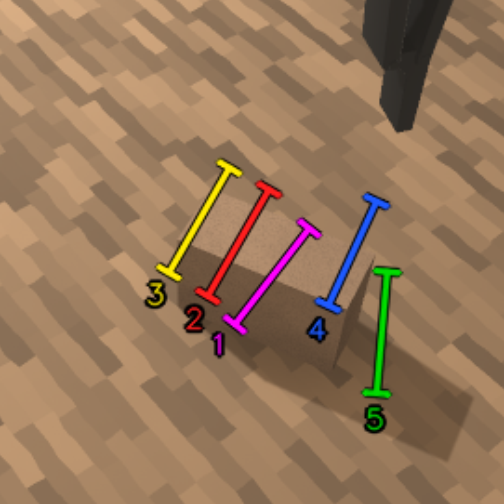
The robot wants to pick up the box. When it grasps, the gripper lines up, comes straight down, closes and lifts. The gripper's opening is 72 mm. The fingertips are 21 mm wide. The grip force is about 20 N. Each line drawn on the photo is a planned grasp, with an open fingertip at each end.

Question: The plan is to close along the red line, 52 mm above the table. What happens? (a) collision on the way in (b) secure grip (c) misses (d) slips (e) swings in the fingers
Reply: b
